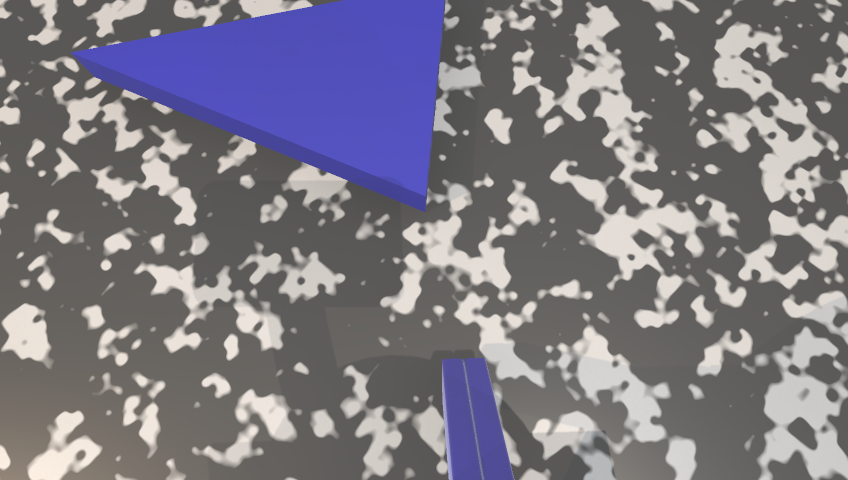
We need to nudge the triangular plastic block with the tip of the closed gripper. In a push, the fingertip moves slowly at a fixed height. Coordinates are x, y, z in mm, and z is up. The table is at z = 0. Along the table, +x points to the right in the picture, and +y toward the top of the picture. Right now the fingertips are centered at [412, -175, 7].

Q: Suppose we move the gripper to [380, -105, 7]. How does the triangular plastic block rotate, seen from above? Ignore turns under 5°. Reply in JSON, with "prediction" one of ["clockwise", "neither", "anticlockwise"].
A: {"prediction": "anticlockwise"}

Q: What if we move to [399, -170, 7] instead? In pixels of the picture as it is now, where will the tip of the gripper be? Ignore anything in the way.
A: [412, 360]

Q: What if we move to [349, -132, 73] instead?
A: [84, 79]
